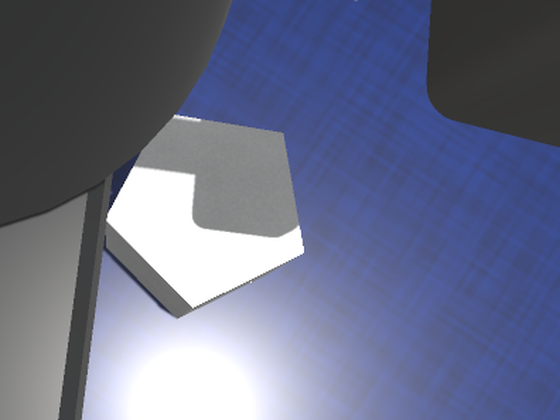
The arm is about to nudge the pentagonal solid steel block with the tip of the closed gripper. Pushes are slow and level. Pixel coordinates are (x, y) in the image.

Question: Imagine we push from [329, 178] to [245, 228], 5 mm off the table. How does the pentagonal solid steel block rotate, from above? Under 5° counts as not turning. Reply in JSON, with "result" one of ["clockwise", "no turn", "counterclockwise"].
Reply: {"result": "clockwise"}
